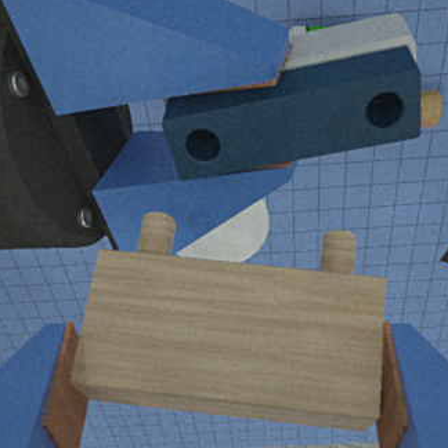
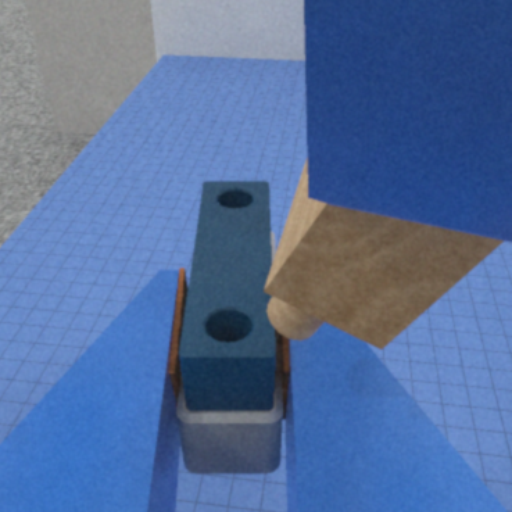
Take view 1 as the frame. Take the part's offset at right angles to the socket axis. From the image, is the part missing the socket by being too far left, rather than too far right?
Yes
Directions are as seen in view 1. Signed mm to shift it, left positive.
-9.2 mm
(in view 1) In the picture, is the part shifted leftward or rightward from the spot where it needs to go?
It's shifted leftward.
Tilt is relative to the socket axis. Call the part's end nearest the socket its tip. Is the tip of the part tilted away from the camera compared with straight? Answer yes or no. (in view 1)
no
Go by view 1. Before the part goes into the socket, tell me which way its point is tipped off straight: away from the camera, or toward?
Toward
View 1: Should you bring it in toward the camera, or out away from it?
In toward the camera
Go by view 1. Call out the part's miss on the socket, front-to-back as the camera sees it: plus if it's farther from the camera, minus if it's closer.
+14.8 mm
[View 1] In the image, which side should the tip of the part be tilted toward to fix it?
Left
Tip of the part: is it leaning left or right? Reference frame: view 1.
Right.
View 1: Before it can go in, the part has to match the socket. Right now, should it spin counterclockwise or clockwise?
counterclockwise
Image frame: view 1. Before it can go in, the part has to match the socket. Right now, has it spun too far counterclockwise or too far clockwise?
clockwise
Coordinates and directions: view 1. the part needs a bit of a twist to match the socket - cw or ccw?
ccw
